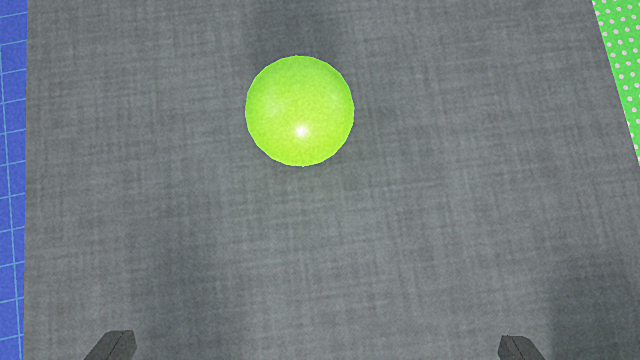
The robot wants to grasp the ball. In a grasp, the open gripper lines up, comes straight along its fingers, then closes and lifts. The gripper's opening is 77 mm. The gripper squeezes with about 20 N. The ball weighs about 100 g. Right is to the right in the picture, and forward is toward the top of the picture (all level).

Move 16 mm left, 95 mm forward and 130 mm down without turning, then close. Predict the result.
It slips out of the fingers as they lift.

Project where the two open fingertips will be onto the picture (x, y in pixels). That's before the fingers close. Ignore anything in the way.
(224, 119) and (357, 121)

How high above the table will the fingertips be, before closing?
56 mm

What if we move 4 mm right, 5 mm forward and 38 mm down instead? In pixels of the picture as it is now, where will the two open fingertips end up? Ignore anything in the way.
(205, 296) and (455, 299)
